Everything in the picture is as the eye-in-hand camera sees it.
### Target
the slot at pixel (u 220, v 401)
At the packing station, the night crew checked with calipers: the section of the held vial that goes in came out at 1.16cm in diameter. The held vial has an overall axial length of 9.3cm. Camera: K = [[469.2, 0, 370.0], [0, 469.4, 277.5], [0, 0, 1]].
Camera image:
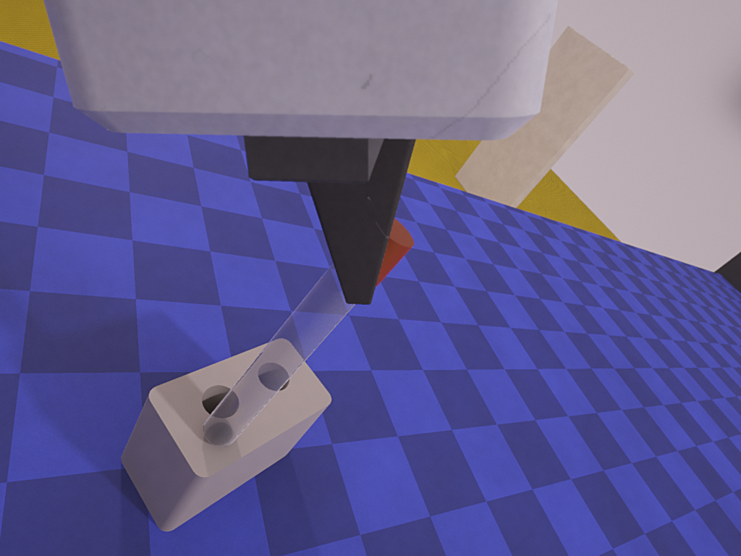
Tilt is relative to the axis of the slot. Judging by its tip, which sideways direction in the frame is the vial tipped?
Left
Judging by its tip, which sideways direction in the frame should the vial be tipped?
Right
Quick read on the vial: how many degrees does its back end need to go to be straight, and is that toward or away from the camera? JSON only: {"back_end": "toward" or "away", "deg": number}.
{"back_end": "toward", "deg": 7}
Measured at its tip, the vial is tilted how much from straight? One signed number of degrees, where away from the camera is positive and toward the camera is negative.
-7°
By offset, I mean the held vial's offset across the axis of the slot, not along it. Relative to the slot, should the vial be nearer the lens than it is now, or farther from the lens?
Farther
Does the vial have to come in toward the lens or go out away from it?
out
